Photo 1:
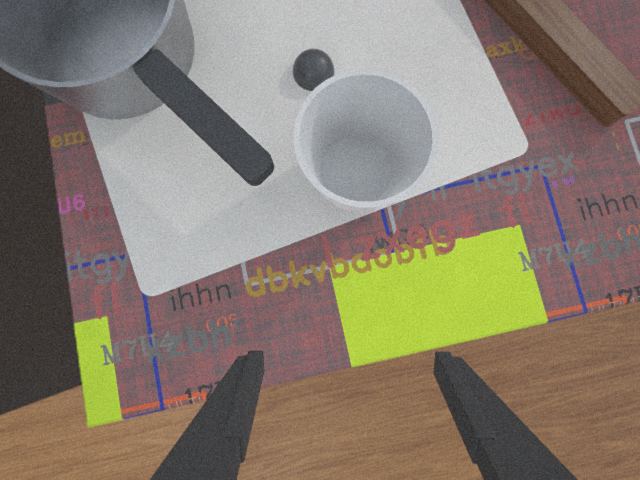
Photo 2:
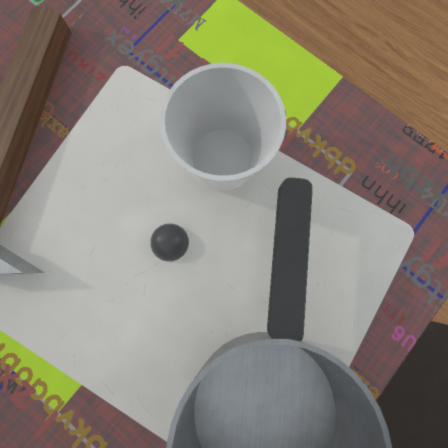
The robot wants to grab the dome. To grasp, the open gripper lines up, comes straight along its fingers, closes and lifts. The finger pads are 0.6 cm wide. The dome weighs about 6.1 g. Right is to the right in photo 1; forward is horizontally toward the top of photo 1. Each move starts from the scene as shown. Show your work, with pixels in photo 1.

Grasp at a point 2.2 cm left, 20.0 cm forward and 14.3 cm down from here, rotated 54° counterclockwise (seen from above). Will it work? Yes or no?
Open fingertips: (281, 91) and (326, 33)
Their height above the table: 1.6 cm
Way in: clear.
The fingers overlap it by 0.2 cm from their tips.
They meet a corner or a slope.
That's too steep for friction to hold.
Answer: No

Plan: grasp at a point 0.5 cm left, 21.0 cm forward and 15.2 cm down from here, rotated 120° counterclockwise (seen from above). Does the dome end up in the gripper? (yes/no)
Open fingertips: (308, 27) and (345, 87)
Their height above the table: 0.7 cm
Way in: clear.
The fingers overlap it by 0.4 cm from their tips.
They meet a corner or a slope.
That's too steep for friction to hold.
Answer: no
